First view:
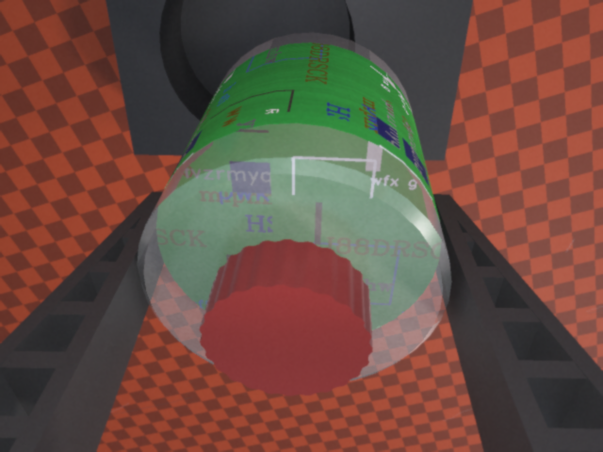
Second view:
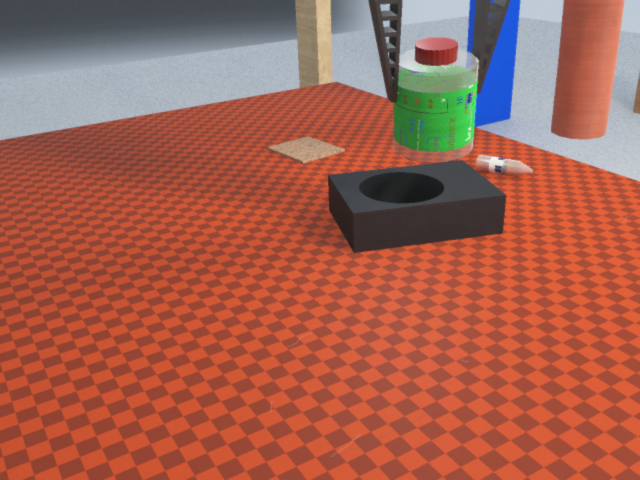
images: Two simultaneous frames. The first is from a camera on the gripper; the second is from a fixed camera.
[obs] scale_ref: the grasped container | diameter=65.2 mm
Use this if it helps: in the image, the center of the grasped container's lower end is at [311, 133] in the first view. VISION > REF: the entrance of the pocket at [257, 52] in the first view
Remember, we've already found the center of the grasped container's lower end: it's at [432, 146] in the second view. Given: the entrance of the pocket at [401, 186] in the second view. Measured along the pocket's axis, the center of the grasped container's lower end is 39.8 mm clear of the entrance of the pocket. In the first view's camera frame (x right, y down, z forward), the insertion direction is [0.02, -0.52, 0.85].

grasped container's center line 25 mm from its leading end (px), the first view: [306, 173]
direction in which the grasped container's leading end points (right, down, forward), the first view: [0.07, -0.62, 0.78]
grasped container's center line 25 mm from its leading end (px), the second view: [433, 118]
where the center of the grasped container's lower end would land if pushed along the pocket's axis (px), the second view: [431, 191]
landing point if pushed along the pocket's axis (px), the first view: [311, 97]

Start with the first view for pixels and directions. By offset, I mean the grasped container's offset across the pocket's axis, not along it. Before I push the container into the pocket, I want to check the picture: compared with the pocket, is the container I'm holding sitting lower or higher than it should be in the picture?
lower

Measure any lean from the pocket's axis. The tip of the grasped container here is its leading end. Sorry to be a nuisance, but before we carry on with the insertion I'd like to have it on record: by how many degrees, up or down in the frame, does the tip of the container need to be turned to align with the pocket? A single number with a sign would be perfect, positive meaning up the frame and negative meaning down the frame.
-7°

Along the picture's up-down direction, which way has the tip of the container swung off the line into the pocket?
Upward

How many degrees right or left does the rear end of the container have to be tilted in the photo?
3° right.

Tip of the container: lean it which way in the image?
Left

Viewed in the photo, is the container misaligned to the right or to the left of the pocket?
Right

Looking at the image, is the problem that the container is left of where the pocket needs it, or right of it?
It's right of it.

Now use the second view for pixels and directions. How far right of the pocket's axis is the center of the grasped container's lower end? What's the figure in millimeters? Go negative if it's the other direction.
+25.6

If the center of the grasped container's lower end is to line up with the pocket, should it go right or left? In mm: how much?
left, 25.6 mm
